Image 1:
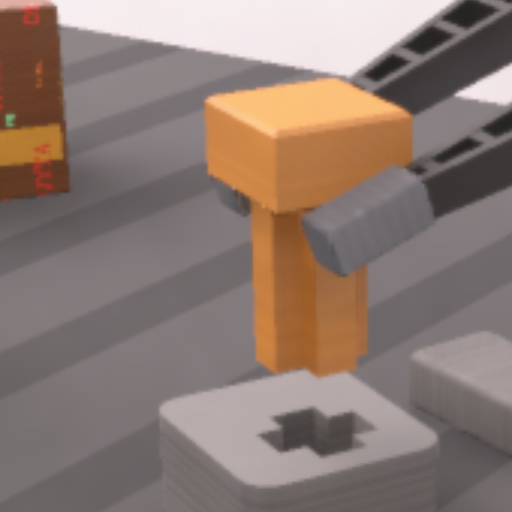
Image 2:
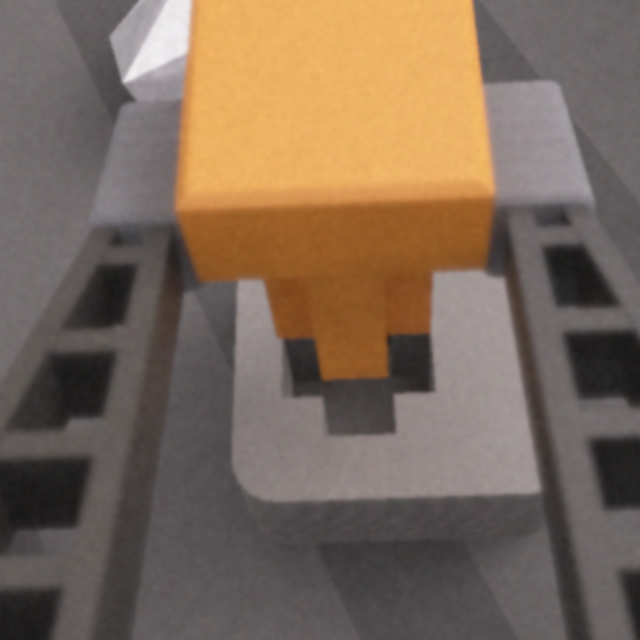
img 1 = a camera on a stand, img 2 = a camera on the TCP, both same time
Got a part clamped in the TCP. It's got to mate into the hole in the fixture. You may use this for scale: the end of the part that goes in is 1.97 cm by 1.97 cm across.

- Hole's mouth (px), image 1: [317, 431]
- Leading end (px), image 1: [312, 356]
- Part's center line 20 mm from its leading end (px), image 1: [310, 256]
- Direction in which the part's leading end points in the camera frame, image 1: [-0.01, 0.91, 0.41]
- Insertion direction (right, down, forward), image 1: [-0.01, 0.91, 0.41]
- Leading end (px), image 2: [352, 306]
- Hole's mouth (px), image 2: [357, 361]
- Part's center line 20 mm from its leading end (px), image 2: [345, 229]
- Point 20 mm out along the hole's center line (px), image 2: [351, 297]
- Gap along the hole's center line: 16 mm
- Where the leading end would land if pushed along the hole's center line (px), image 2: [357, 356]
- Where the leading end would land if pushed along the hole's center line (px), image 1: [313, 432]
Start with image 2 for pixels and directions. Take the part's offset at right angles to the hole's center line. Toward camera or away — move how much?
1 mm toward the camera.
